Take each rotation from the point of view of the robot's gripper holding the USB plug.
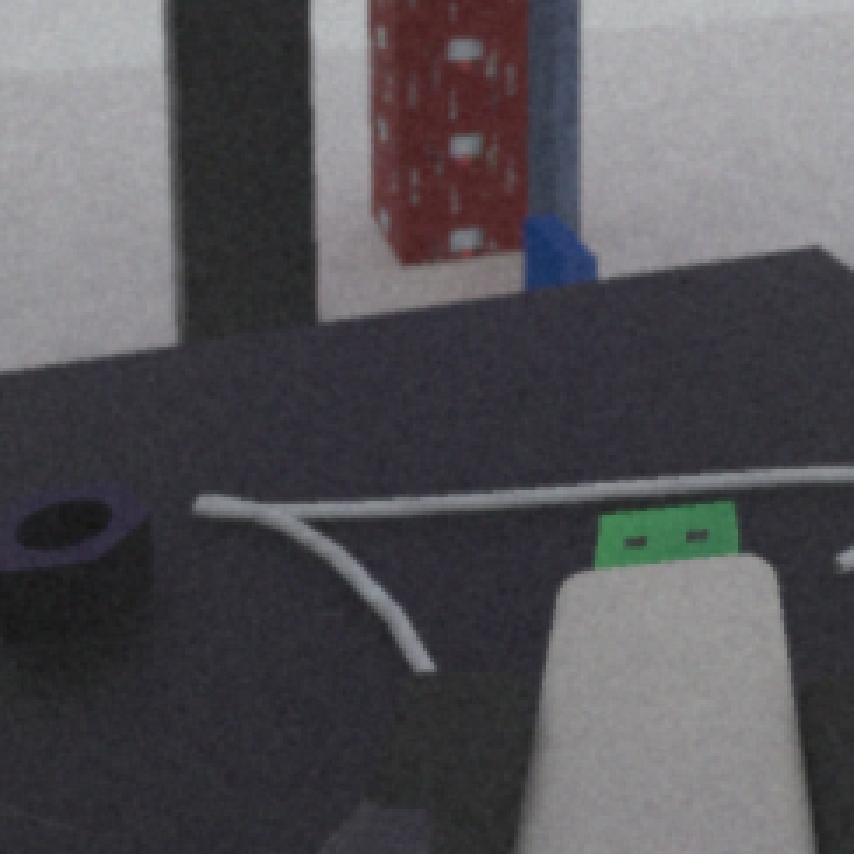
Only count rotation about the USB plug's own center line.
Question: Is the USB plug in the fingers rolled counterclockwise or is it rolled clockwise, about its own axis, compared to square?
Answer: counterclockwise

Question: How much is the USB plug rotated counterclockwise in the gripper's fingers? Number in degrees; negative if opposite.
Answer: 7
